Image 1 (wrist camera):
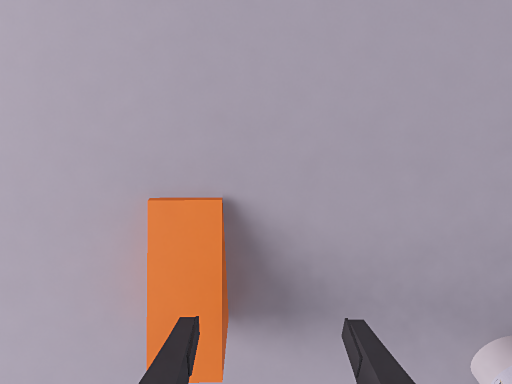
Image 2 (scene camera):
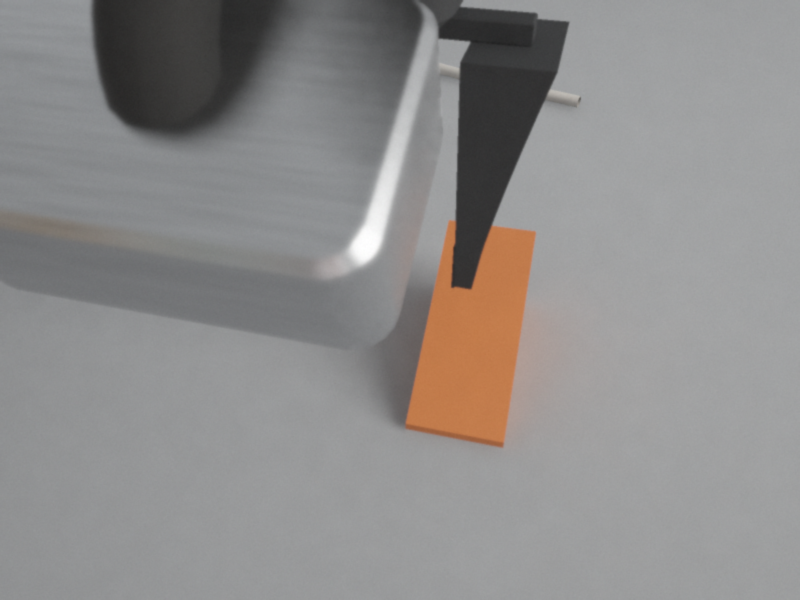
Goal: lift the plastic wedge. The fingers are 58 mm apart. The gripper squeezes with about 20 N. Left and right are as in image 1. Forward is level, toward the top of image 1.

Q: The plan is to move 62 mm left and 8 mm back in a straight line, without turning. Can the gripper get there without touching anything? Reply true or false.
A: true
